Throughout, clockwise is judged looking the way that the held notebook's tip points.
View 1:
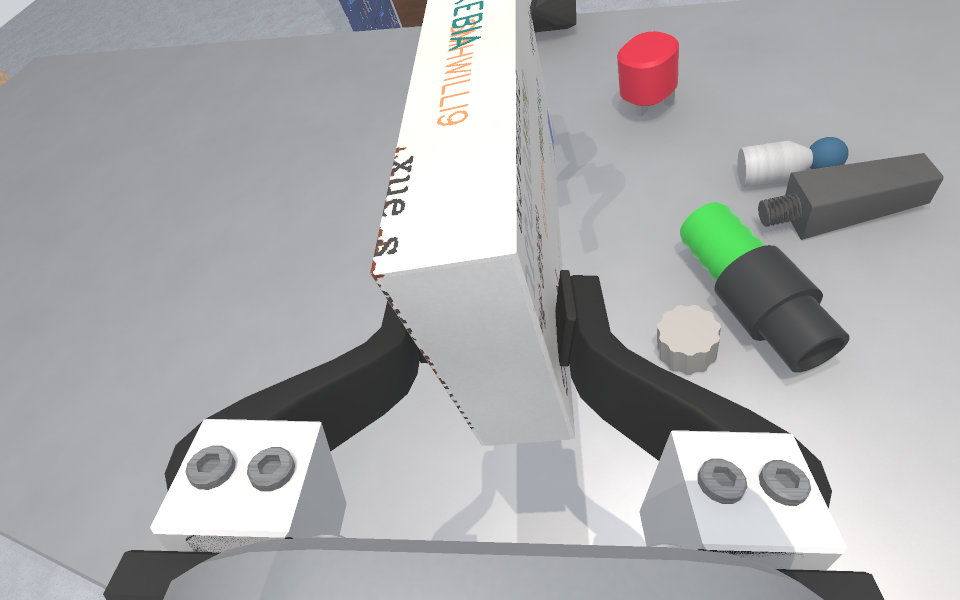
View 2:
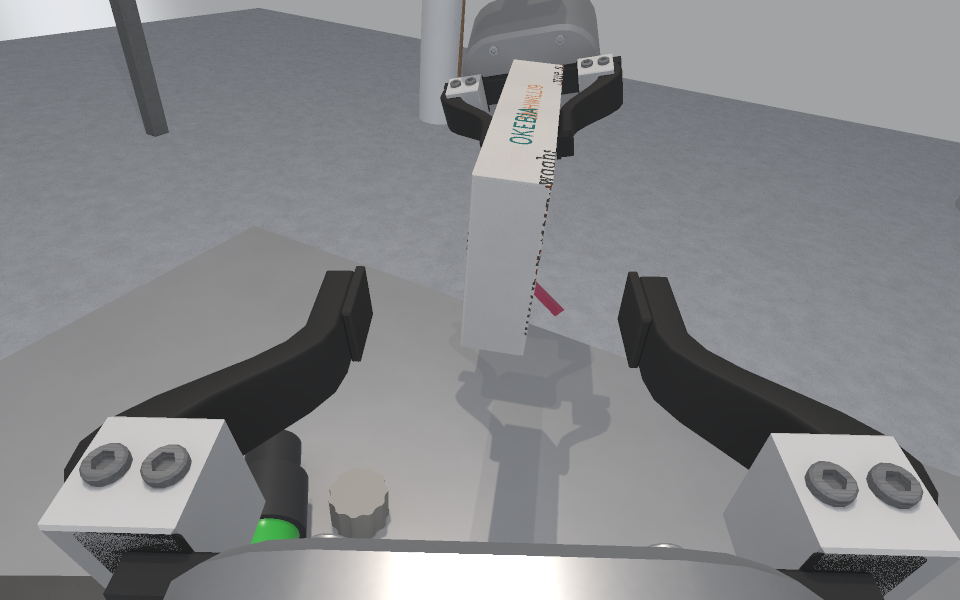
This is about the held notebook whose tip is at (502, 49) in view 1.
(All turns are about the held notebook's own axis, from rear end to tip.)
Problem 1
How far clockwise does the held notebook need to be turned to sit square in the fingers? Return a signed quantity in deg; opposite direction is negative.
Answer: +15
